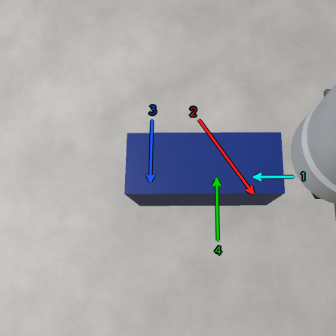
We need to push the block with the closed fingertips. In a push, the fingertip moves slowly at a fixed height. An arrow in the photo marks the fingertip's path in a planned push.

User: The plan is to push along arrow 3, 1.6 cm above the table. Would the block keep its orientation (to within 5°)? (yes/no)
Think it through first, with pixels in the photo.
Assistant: The push goes from (151, 120) to (150, 181).
In the photo, it goes mostly down.
The center of mass is at (203, 172). Projected to the push's height, it's at (203, 177).
The push's line passes left of the center of mass.
Pushing down, left of the center of mass, turns it counterclockwise.
Answer: no
